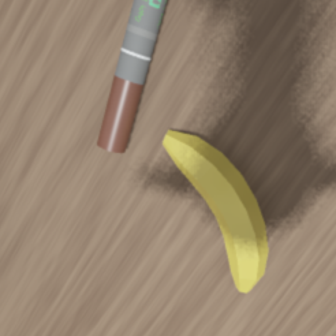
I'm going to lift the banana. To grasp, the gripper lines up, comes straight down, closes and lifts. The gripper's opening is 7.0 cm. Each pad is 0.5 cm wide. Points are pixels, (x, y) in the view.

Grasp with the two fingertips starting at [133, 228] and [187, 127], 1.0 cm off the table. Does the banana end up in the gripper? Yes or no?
No
